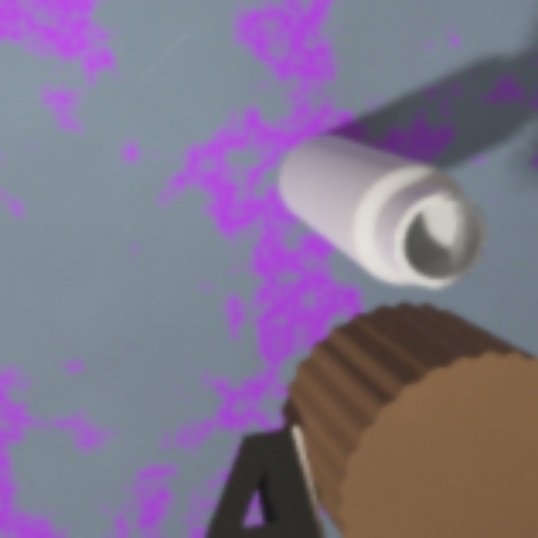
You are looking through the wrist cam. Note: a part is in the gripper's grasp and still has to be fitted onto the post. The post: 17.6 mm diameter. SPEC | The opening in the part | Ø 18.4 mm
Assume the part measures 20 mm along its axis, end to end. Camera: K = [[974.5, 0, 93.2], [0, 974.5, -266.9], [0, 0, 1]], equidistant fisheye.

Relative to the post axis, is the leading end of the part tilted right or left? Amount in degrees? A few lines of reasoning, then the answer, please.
Leading end at (390, 405)
20 mm back along its center line: (468, 473)
If it were straight, that would be at (453, 475)
The difference has a component of 15.1 px right
At about 10.93 px/mm, that's 15.1 / 10.93 = 1.4 mm
Its rear end leans asin(1.4 / 20) = 4° that way, so its leading end points left
Final answer: left, 4°

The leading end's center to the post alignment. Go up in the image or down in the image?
up

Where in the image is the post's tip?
(442, 240)

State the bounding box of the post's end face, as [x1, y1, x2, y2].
[394, 193, 488, 287]

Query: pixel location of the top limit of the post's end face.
(442, 192)

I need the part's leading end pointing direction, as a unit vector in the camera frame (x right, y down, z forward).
[-0.06, 0.32, 0.95]

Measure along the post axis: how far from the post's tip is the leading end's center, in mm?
67.5 mm

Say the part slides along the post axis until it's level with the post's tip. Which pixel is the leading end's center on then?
(279, 274)
